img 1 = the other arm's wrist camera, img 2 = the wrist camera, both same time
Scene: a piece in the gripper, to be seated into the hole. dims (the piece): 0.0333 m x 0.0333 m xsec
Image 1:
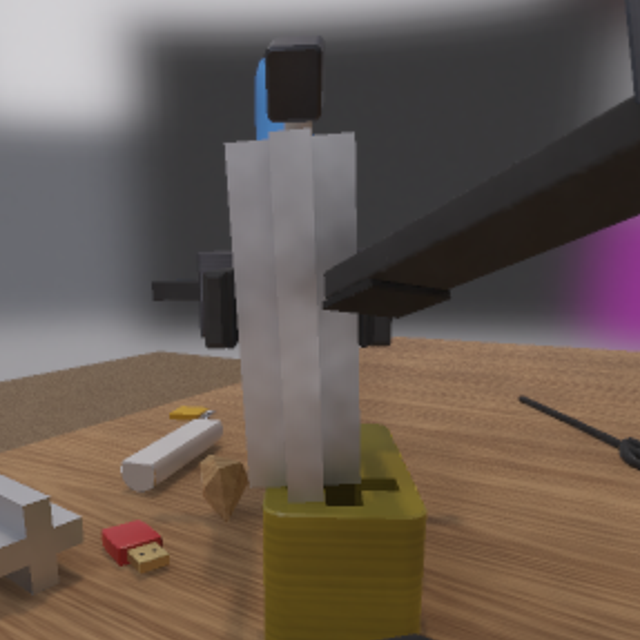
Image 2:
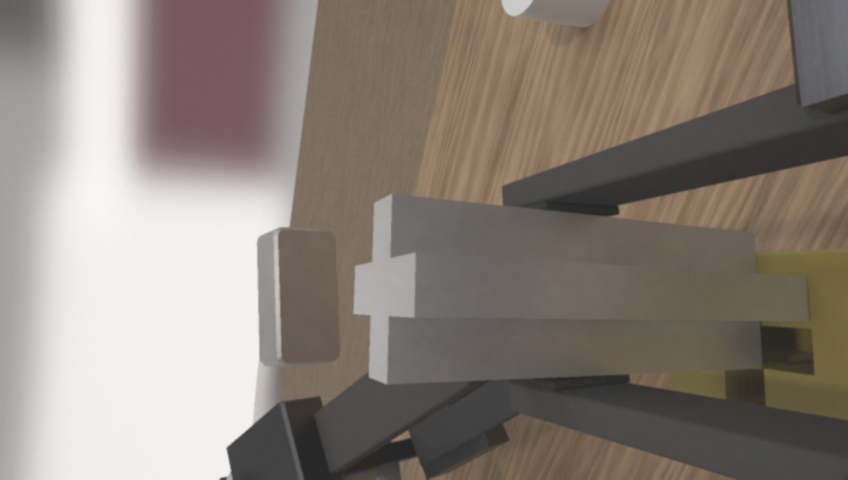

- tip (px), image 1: (304, 479)
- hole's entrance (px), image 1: (341, 483)
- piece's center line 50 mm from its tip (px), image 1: (296, 317)
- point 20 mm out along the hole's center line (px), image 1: (343, 420)
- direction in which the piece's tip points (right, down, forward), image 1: [0.07, 0.96, 0.28]
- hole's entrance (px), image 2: (742, 344)
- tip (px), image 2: (739, 299)
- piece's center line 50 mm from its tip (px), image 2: (582, 294)
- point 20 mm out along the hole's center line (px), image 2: (688, 349)
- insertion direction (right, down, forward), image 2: [0.90, 0.02, 0.44]
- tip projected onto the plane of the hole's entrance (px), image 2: (742, 299)
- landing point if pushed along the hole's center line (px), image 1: (304, 482)
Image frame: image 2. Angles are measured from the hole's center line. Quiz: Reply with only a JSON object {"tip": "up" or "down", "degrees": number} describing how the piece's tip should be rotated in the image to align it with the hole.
{"tip": "up", "degrees": 3}
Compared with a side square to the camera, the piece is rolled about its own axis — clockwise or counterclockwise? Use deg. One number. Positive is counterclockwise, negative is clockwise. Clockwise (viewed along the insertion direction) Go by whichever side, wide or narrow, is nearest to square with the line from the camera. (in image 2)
+2
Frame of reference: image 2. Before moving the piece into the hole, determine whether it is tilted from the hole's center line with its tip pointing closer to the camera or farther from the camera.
closer
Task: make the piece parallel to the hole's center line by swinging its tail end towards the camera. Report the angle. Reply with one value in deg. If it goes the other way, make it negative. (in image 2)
+2
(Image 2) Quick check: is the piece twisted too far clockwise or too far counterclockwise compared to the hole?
counterclockwise
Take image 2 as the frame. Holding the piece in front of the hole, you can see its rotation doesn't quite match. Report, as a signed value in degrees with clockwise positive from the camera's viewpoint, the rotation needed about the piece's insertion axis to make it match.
+2 degrees
